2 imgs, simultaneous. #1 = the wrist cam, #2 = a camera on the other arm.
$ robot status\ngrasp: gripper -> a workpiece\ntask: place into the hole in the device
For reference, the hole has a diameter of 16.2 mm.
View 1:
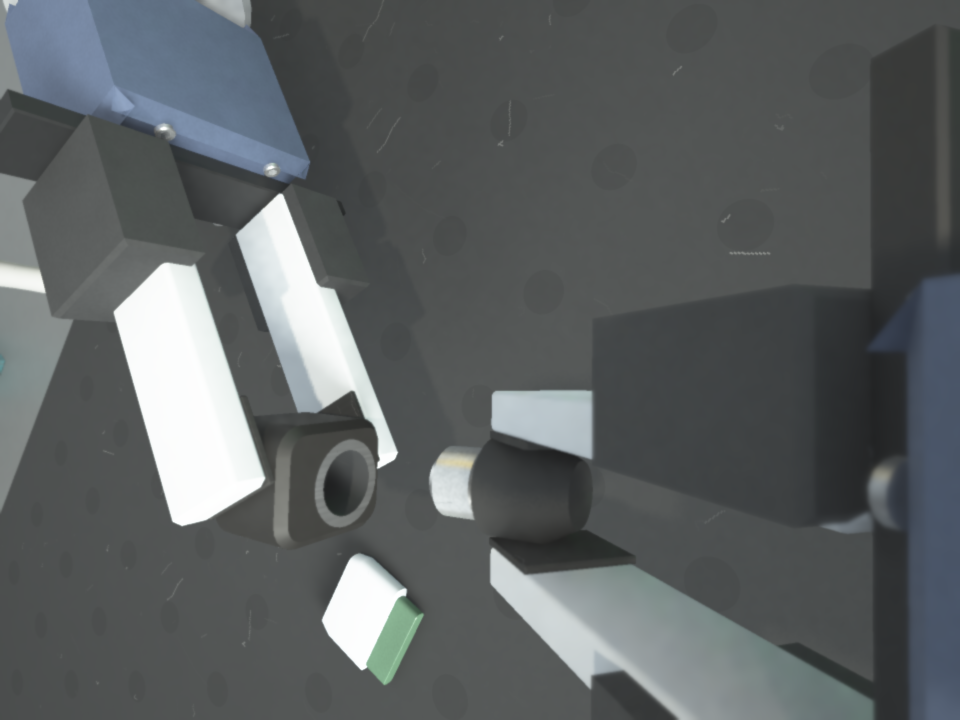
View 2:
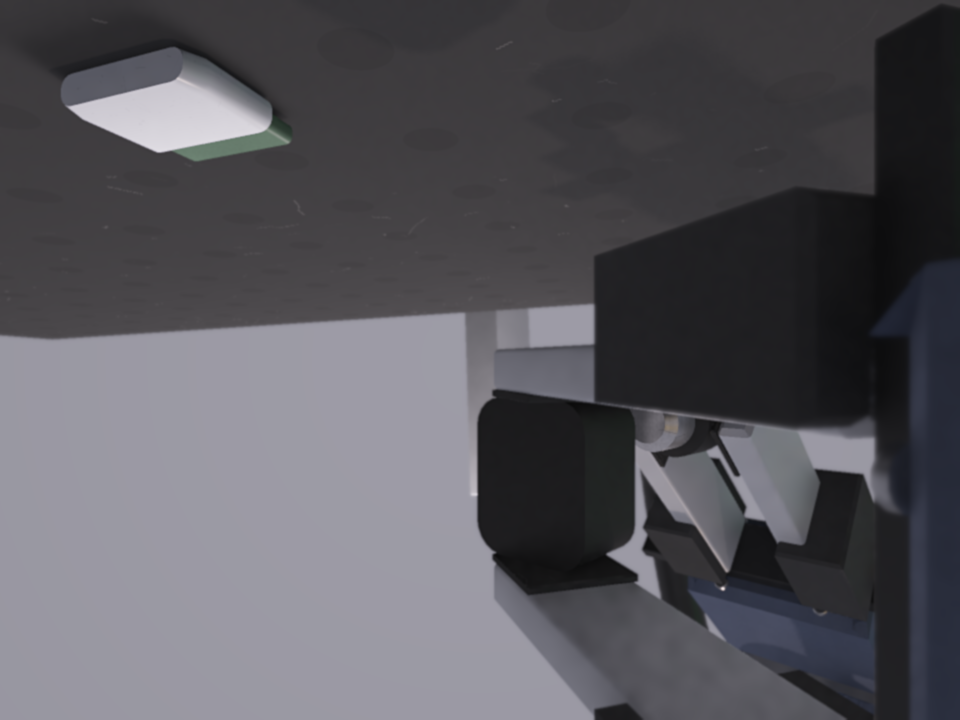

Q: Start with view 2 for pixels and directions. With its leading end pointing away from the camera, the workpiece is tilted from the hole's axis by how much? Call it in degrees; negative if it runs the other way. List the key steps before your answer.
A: Leading end at [645, 422]
20 mm back along its center line: [682, 416]
If it were straight, that would be at [678, 417]
The difference has a component of 3.2 px closer to the camera
At about 3.32 px/mm, that's 3.2 / 3.32 = 1.0 mm
Its back end leans asin(1.0 / 20) = 3° that way, so its leading end points farther from the camera
So: 3

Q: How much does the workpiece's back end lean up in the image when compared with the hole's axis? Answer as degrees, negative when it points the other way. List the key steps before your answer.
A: Leading end at [645, 422]
20 mm back along its center line: [682, 416]
If it were straight, that would be at [678, 417]
The difference has a component of 0.6 px down in the image
At about 3.54 px/mm, that's 0.6 / 3.54 = 0.2 mm
Its back end leans asin(0.2 / 20) = 1° that way, so its leading end points up in the image
So: -1

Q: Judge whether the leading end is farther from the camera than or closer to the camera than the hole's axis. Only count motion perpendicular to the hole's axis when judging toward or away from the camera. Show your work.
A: View 2: leading end at [645, 422], hole at [581, 451]
View 1: leading end at [442, 479], hole at [346, 483]
Let g be the gap along the axis, d the offset away from view 2's camera, and s the offset downward in view 2
s ≈ -4.3 mm
In view 2 it looks 17.9 mm out along the axis: 0.56 g - 0.83 d - 0.02 s = 17.9
In view 1 it looks 21.3 mm out along the axis: 0.75 g + 0.03 d - 0.66 s = 21.3
Solving: g = 24.8 mm, d = -4.7 mm
So: Closer
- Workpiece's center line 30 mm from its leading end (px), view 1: [562, 493]
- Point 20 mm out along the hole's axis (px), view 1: [412, 495]
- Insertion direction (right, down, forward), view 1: [-0.86, -0.04, 0.50]
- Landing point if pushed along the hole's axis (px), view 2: [594, 430]
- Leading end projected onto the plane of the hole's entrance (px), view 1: [362, 465]
